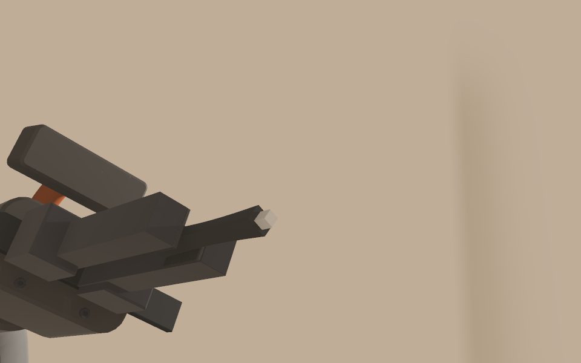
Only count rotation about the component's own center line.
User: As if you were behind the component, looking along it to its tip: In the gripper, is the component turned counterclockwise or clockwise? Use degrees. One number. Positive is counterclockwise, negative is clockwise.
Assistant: 18
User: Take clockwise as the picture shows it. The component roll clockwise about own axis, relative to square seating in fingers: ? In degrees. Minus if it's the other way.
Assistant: 18
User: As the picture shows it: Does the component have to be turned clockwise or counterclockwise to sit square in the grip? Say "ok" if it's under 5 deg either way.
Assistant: counterclockwise
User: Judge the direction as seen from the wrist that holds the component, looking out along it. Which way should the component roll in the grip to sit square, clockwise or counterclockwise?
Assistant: clockwise
